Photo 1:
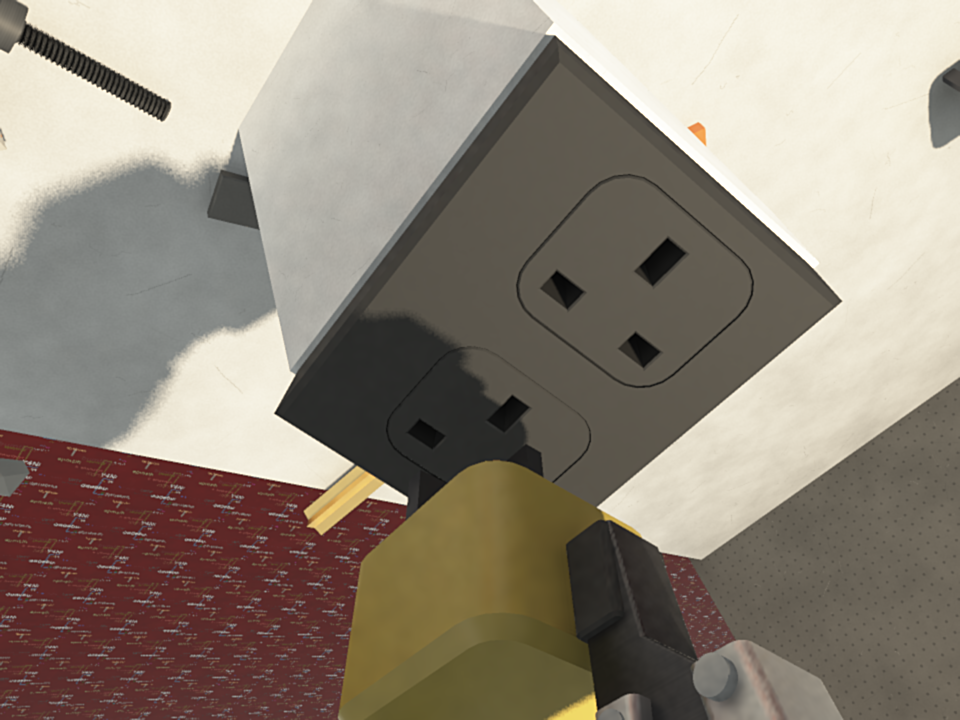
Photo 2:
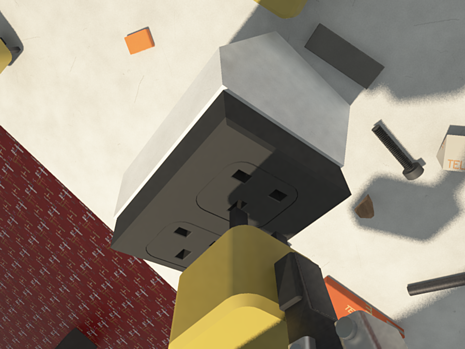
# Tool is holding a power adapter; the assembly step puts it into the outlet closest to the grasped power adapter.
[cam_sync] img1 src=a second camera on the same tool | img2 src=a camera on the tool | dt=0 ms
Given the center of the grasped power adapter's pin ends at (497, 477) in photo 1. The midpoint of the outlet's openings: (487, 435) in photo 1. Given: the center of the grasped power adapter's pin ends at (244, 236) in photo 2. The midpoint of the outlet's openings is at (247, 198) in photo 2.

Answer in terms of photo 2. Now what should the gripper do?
Tilt the power adapter's tail end 3° right and 9° farther from the camera, pivoting on its tip. Shift the power adapter 3.3 mm right and 3.0 mm closer to the camera. Then slide it straight in.
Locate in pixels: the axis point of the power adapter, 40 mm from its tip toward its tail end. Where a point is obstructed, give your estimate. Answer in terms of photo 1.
(502, 659)
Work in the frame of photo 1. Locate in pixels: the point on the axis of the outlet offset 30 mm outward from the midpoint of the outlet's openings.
(479, 524)
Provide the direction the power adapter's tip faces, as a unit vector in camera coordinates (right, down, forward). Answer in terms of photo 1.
[0.00, -0.63, 0.78]
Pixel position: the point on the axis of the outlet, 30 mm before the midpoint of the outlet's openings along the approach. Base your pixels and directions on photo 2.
(254, 253)
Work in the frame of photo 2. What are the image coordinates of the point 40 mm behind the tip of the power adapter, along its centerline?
(247, 321)
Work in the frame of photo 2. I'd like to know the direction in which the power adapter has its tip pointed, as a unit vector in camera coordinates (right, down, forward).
[0.00, -0.58, 0.81]
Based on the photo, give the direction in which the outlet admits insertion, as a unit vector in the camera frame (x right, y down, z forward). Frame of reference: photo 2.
[-0.06, -0.70, 0.71]
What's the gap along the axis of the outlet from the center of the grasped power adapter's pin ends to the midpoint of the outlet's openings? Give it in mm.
19.3 mm
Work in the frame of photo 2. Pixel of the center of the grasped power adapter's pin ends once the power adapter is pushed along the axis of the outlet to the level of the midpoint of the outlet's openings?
(240, 203)
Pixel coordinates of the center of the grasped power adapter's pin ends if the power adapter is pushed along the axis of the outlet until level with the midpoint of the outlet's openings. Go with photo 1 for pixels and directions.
(500, 424)
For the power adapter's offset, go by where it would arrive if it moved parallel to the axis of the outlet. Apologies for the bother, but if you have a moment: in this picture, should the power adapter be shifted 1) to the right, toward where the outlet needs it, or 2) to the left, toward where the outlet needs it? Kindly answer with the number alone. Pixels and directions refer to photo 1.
2
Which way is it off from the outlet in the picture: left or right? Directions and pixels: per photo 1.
Right
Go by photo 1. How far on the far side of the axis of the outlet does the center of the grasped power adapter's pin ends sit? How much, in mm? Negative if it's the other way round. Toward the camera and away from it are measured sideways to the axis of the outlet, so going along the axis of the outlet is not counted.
-3.5
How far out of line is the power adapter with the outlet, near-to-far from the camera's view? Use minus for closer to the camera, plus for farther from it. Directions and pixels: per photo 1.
-3.5 mm
